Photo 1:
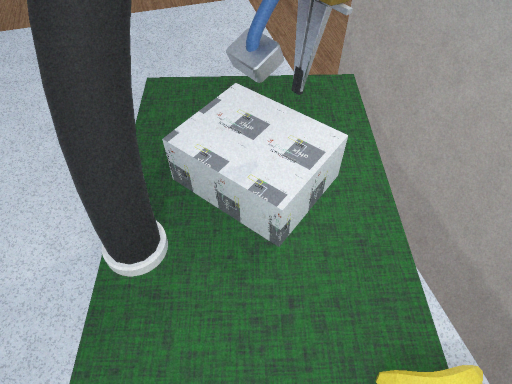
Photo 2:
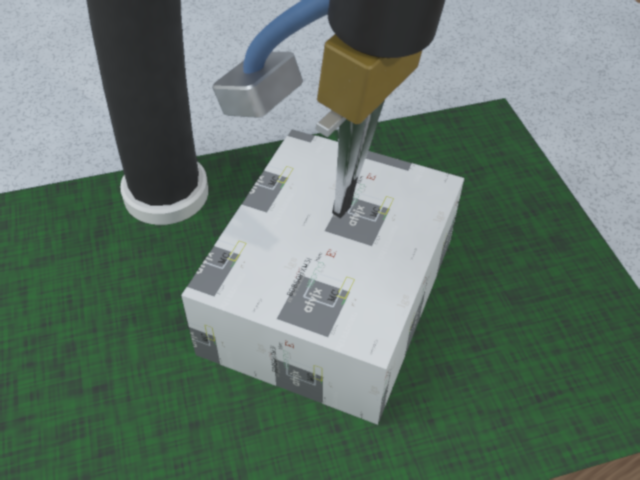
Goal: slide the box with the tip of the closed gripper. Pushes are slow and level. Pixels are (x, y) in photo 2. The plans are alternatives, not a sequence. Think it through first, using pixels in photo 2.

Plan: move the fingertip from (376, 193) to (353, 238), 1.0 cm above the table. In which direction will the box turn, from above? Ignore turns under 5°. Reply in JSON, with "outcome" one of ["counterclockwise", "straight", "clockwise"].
Center of mass: (331, 265)
Looking along the push, its line passes 0.2 cm right of the center of mass.
That leaves almost no lever to turn it.
Answer: {"outcome": "straight"}

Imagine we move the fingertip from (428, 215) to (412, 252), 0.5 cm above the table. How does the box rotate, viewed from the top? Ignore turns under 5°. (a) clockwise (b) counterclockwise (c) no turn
Center of mass: (331, 265)
Looking along the push, its line passes 5.7 cm left of the center of mass.
Pushing on the left turns it clockwise.
Answer: a
